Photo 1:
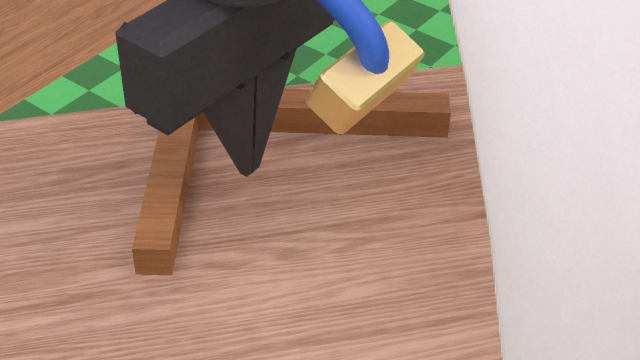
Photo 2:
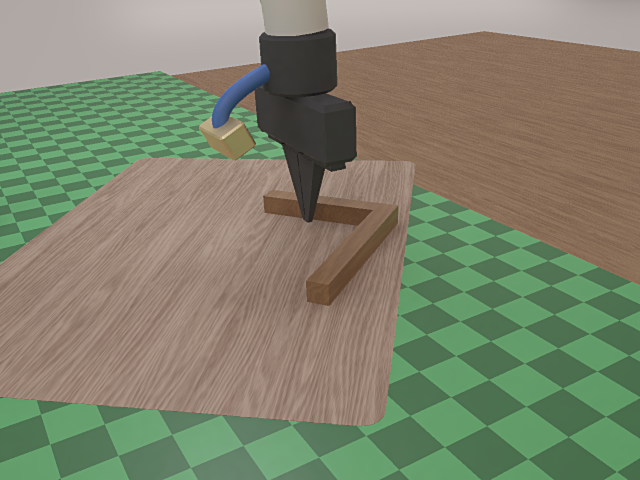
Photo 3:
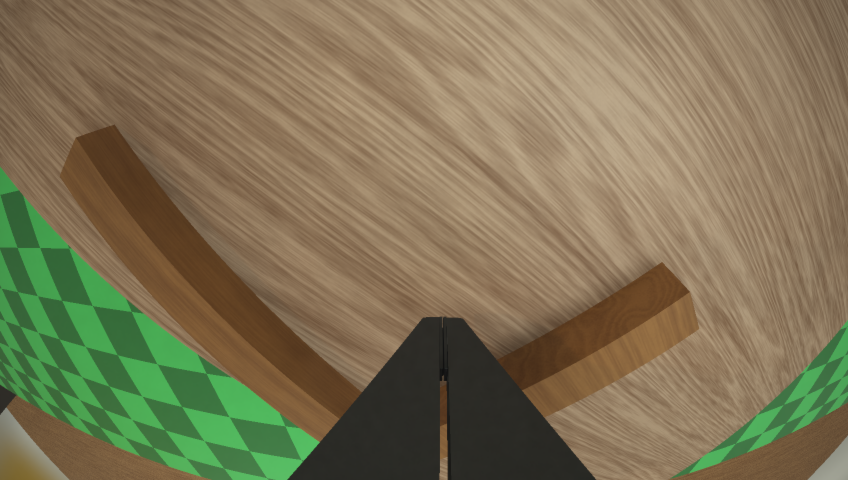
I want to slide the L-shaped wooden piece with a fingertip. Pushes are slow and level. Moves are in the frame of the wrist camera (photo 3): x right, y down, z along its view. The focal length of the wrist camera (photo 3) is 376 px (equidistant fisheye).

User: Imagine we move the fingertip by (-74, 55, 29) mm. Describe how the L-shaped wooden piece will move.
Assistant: It slides along with almost no turn.

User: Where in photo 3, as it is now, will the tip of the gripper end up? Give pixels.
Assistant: (257, 428)

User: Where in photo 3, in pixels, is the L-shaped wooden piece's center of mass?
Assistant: (359, 359)
